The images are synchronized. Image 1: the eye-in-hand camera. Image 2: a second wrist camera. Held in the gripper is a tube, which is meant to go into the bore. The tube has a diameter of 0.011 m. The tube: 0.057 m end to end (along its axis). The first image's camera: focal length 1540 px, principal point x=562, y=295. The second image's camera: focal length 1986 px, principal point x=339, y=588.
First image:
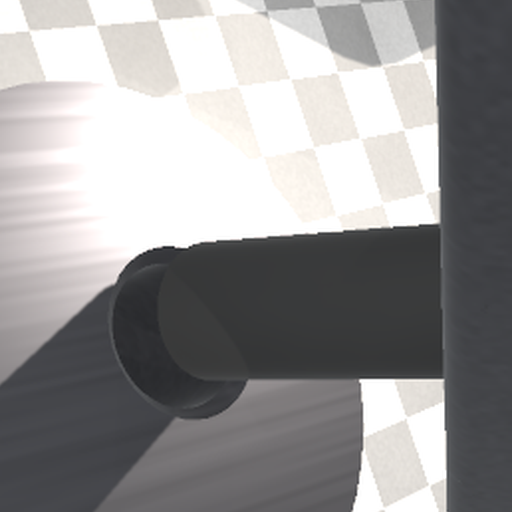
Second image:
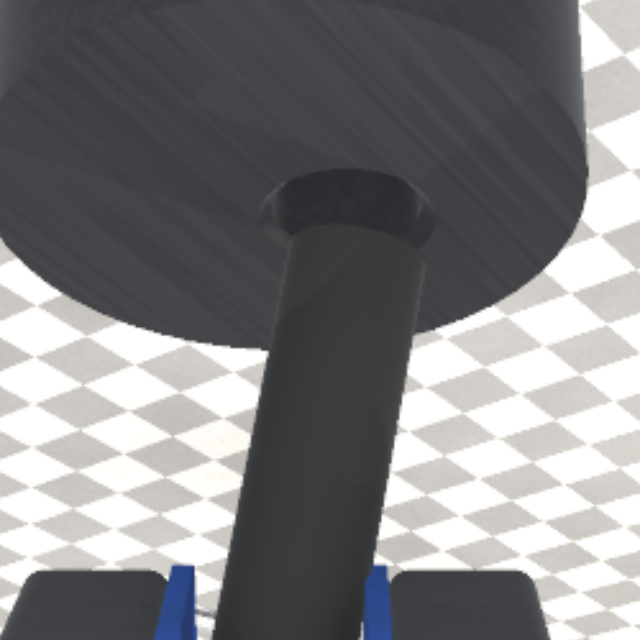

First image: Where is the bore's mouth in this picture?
x=184, y=332

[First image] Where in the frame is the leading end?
x=211, y=310

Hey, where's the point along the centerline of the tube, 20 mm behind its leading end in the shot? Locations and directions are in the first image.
x=405, y=302

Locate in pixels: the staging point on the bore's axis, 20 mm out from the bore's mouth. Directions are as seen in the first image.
x=357, y=269

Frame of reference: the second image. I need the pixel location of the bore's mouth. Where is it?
x=346, y=221

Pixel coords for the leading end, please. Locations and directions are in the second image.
x=357, y=257

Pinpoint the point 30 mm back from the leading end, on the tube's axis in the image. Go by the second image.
x=290, y=616

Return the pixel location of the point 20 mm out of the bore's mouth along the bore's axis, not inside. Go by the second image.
x=346, y=442

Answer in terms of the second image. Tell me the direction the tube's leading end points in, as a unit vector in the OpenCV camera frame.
[0.17, -0.95, 0.26]

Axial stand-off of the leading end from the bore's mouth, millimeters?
4 mm

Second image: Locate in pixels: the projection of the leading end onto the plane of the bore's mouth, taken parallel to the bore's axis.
x=357, y=219

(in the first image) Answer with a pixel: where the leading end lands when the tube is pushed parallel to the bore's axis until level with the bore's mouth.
x=183, y=321

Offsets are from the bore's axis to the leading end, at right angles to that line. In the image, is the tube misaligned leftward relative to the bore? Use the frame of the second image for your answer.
No

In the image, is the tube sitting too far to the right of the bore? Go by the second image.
Yes

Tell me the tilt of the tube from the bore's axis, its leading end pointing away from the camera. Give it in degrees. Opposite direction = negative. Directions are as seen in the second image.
-8

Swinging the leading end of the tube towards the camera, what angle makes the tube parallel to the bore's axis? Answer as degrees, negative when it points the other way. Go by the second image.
-8

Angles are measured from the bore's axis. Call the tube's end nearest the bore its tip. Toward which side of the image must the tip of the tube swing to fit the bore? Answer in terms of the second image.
Left

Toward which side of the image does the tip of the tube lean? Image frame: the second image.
Right

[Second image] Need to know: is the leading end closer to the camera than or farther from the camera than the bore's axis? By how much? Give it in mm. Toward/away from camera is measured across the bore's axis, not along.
0 mm

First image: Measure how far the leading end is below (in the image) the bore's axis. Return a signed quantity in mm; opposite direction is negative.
-1

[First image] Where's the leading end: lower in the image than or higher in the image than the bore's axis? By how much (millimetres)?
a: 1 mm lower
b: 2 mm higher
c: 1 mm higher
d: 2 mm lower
c
